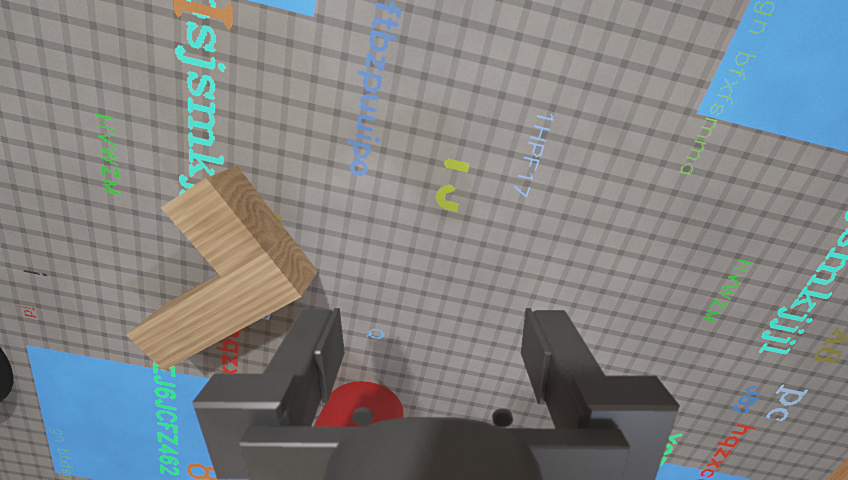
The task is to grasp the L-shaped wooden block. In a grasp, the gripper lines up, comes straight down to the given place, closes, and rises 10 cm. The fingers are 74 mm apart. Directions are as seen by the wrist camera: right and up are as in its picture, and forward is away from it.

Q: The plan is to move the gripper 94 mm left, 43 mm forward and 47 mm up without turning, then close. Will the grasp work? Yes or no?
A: Yes

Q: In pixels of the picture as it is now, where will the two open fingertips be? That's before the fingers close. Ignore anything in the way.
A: (184, 222) and (322, 221)

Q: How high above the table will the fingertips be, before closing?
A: 8 mm

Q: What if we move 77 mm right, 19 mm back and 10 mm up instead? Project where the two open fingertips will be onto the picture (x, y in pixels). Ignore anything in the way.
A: (544, 317) and (753, 317)

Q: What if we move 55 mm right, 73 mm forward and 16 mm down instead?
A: (459, 326) and (580, 326)

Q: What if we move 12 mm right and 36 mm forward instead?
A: (380, 313) and (526, 313)
